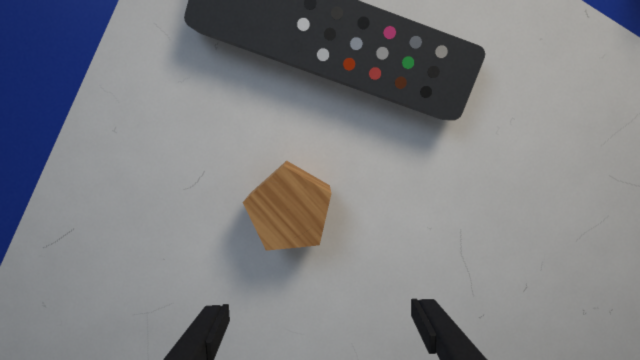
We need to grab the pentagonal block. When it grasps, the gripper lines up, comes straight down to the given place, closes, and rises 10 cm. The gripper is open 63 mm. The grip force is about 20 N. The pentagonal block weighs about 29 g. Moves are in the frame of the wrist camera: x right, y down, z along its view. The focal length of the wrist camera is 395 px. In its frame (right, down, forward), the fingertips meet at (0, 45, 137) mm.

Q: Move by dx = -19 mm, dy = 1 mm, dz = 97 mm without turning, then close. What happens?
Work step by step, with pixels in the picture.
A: Open fingertips: (235, 258) and (342, 255)
Their height above the table: 32 mm
Way in: clear.
Between the pads: nothing. They close 5 mm short of it.
Answer: The fingers miss it, and close on air.
